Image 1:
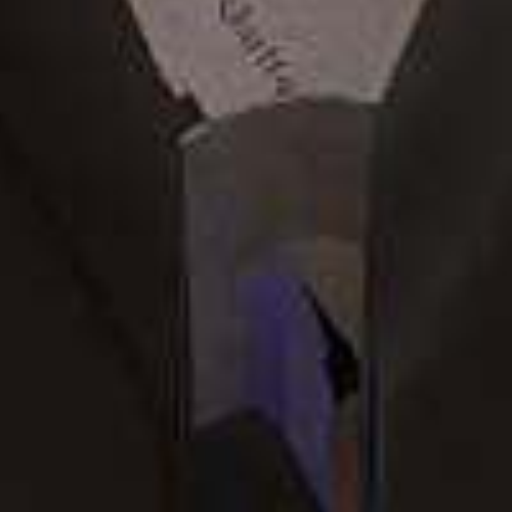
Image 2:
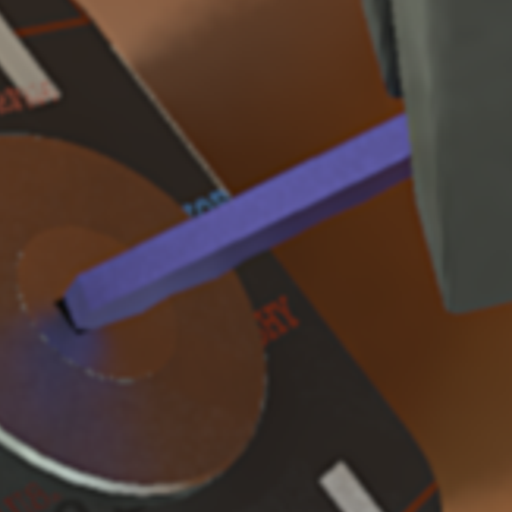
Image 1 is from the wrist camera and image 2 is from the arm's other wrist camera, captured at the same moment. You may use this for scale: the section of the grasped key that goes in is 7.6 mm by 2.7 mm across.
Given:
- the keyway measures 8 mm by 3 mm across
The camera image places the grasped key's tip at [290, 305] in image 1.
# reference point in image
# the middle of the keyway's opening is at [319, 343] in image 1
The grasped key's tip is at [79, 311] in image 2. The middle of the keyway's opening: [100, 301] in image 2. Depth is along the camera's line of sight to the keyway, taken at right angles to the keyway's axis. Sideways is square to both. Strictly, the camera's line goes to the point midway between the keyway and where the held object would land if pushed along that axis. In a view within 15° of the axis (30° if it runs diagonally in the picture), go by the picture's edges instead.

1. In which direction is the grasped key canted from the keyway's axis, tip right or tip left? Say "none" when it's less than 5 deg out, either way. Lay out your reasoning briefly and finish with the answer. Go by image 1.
Tip at [290, 305]
20 mm back along its center line: [292, 429]
If it were straight, that would be at [296, 301]
The difference has a component of 3.9 px left
At about 17.99 px/mm, that's 3.9 / 17.99 = 0.2 mm
Its back end leans asin(0.2 / 20) = 1° that way, so its tip points right
So: none
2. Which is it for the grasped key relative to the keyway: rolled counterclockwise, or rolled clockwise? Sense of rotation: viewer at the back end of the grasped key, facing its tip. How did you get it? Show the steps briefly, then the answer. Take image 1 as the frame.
Across its tip, its midline runs from [271, 313] to [308, 297]
Matched to the keyway, that would run from [273, 317] to [306, 293]
So it's rolled about 13° clockwise
So: clockwise
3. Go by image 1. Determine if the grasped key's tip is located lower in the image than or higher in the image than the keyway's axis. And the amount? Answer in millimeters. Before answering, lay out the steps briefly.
Tip at [290, 305], keyway at [319, 343]
Gap along the axis ≈ 0.7 mm
Pushed straight in, it lands at [289, 305]
Its miss has a component of 37.6 px up in the image
Scale that way ≈ 15.61 px/mm
Offset = 37.6 / 15.61 = 2.4 mm
So: 2.4 mm higher
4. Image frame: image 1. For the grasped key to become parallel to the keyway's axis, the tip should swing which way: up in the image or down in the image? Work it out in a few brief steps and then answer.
Tip at [290, 305]
20 mm back along its center line: [292, 429]
If it were straight, that would be at [296, 301]
The difference has a component of 128.6 px down in the image
At about 18.41 px/mm, that's 128.6 / 18.41 = 7.0 mm
Its back end leans asin(7.0 / 20) = 20° that way, so its tip points up in the image
So: down
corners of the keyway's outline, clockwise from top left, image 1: [265, 308], [302, 279], [374, 378], [337, 406]
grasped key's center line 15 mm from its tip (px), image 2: [253, 226]
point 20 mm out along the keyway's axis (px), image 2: [261, 148]
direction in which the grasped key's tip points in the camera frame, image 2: [-0.89, 0.41, 0.18]
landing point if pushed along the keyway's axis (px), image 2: [73, 316]
